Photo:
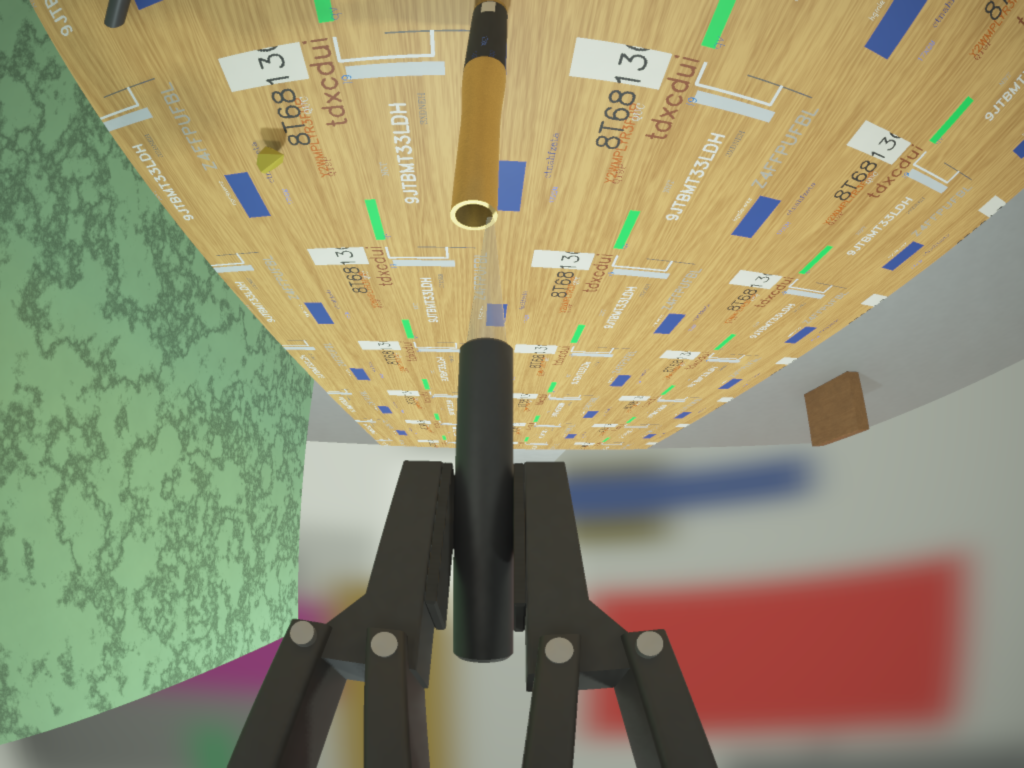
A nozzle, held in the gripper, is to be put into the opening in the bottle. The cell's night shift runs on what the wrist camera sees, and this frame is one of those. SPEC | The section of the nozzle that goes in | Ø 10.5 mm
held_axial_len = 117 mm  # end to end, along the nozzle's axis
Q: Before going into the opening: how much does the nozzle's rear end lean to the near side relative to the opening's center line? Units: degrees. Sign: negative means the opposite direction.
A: 0

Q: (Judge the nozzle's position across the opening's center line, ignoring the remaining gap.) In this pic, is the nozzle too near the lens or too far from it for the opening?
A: Too near

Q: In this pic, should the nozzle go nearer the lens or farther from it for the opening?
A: Farther

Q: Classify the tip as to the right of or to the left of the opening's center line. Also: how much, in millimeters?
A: right, 5.0 mm

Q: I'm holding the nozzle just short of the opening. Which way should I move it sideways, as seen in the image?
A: Left.

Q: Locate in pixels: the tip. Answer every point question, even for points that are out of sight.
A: (490, 218)

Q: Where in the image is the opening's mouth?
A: (473, 215)

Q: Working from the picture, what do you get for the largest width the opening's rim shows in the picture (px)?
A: 38 px

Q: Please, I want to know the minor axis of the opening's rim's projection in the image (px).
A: 24 px

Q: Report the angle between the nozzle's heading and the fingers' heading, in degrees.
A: 33°

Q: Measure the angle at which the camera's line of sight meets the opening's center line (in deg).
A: 50°

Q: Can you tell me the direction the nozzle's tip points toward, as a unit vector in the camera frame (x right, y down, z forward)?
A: [0.00, -0.95, 0.33]

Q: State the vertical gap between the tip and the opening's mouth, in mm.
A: 1.6 mm

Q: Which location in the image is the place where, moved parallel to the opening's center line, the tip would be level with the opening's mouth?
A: (490, 215)

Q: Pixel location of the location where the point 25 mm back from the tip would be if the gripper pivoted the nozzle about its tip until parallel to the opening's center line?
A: (488, 290)
